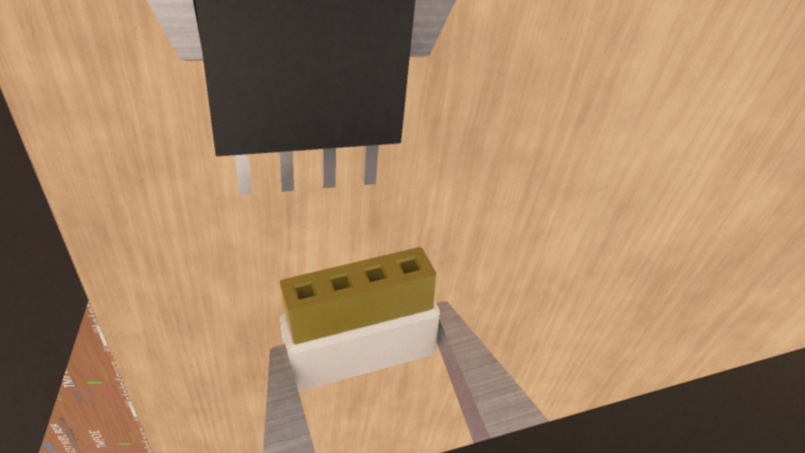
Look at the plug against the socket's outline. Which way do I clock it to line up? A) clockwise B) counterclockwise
B
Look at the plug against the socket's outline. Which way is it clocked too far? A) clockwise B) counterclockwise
A
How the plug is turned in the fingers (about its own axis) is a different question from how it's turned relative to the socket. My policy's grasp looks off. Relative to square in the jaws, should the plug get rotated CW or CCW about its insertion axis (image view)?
CW
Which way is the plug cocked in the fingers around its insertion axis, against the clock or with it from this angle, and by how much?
Against the clock, 7°
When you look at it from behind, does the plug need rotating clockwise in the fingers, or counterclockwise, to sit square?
clockwise
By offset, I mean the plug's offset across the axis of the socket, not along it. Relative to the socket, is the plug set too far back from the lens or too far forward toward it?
Too far back from the lens, 2 mm.
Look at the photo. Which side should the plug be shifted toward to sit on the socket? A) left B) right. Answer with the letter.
B
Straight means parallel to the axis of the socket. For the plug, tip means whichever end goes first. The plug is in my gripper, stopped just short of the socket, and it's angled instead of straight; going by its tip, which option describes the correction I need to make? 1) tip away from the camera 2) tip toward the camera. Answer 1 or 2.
1
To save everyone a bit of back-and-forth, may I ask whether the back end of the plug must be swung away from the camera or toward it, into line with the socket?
Toward
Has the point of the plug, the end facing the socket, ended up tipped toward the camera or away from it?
Toward the camera
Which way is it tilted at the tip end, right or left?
left
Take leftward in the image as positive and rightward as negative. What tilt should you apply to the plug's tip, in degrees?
-4°
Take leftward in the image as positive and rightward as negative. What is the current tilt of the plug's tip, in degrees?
4°
